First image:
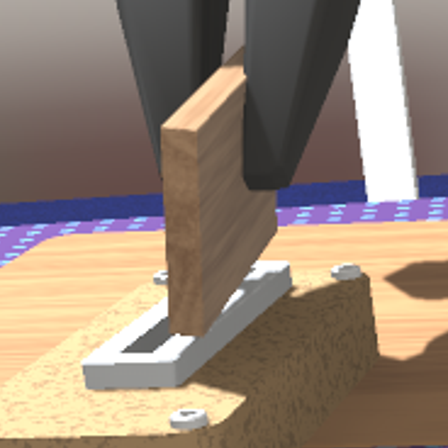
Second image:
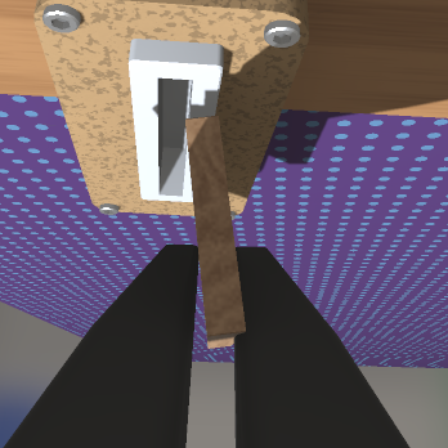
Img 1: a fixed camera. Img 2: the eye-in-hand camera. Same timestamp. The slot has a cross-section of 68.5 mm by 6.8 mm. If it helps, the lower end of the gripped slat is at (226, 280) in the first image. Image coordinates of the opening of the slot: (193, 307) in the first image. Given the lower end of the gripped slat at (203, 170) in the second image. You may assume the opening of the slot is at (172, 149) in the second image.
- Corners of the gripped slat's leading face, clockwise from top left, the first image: (247, 229), (277, 232), (204, 338), (169, 334)
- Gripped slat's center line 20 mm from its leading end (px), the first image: (223, 178)
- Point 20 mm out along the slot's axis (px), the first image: (175, 204)
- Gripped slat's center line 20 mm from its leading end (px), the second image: (212, 256)
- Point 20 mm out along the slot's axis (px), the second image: (166, 231)
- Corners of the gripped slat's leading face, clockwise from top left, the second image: (184, 118), (218, 115), (215, 204), (193, 206)
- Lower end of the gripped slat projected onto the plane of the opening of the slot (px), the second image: (204, 151)
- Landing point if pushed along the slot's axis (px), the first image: (231, 306)
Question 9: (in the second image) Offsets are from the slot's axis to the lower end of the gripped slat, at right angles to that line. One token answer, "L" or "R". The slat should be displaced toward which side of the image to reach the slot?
L
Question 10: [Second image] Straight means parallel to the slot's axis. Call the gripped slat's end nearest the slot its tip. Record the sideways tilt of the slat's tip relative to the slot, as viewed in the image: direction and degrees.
Left, 9°
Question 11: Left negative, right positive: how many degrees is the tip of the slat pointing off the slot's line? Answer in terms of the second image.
-9°
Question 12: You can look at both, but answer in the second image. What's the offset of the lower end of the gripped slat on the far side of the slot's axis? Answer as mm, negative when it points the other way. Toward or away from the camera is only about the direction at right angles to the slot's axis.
0
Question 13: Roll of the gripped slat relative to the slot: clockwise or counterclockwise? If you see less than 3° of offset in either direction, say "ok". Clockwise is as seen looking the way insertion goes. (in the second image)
Counterclockwise
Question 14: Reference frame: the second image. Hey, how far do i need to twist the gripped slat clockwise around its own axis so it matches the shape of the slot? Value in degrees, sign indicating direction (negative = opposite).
+4
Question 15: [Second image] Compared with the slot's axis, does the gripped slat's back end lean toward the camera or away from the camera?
Away
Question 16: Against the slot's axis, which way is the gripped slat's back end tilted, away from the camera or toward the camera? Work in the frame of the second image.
Away
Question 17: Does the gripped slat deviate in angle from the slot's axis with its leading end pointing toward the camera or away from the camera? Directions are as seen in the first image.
Away
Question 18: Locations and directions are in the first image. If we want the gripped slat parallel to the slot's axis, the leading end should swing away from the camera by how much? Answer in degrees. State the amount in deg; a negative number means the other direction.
-6
